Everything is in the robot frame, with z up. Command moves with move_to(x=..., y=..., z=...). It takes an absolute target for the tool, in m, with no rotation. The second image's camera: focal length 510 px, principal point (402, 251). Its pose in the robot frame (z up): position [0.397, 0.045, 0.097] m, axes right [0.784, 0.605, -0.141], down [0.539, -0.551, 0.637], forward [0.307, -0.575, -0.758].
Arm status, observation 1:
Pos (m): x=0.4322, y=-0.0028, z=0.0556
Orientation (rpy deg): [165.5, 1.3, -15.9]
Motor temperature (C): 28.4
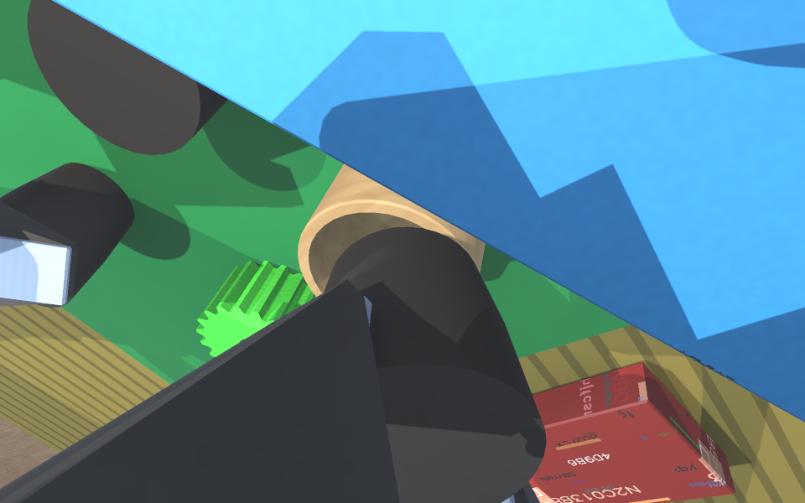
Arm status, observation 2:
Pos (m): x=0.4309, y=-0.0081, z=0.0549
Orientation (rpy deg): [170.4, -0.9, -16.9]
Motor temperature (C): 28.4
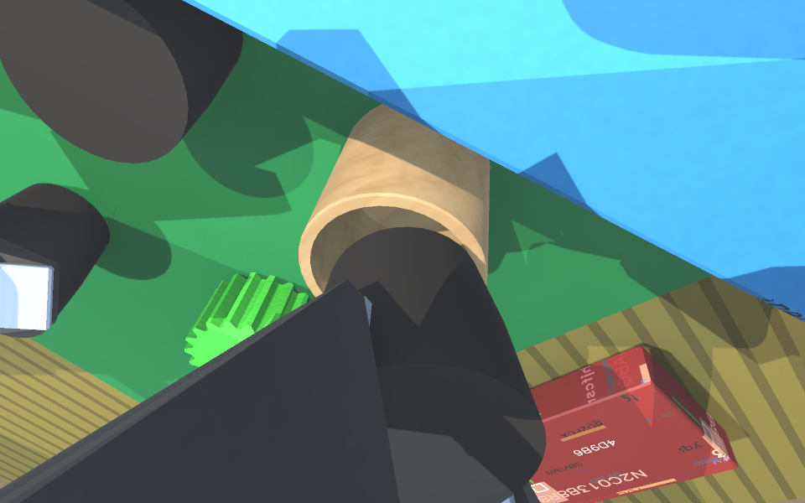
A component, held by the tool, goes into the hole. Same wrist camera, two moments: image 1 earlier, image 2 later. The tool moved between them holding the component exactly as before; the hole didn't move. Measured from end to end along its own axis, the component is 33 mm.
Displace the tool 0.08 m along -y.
move_to(x=0.4309, y=-0.0881, z=0.0549)
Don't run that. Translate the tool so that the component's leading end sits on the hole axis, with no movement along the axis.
move_to(x=0.4295, y=-0.0121, z=0.0549)
